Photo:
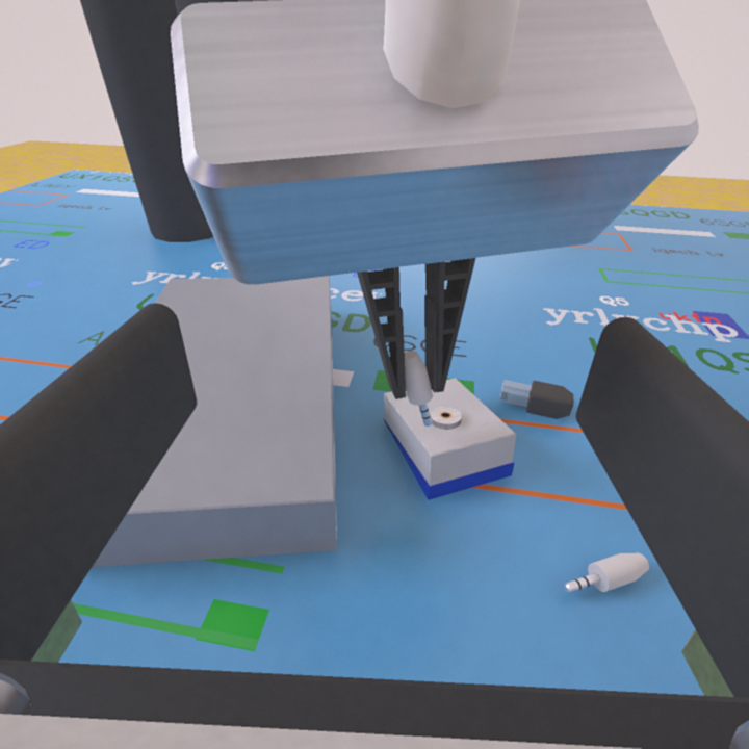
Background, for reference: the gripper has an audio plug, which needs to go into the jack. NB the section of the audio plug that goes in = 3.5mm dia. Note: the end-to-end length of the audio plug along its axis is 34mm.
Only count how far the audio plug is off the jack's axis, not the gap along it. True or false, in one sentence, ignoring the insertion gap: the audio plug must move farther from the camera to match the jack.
True, it must move farther from the camera.
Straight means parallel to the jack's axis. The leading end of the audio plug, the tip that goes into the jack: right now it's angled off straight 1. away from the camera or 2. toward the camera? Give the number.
1
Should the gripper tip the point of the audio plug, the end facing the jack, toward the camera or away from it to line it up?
Toward the camera
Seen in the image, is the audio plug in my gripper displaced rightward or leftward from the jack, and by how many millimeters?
Leftward, 7 mm
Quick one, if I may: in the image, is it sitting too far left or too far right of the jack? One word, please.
left
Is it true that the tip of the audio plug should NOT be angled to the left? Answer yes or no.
no
